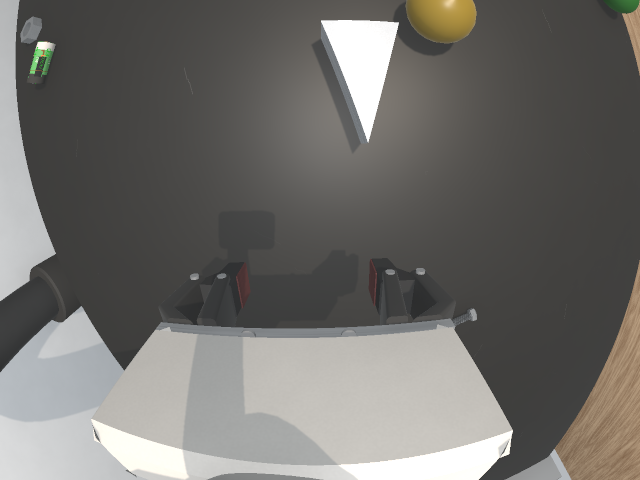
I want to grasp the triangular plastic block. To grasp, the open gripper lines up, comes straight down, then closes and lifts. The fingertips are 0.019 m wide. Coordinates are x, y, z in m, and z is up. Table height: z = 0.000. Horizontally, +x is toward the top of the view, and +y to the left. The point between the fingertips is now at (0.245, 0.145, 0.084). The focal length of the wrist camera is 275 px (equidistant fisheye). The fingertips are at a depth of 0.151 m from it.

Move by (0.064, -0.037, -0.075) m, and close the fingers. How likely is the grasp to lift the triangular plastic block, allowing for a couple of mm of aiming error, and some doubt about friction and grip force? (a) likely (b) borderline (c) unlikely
b
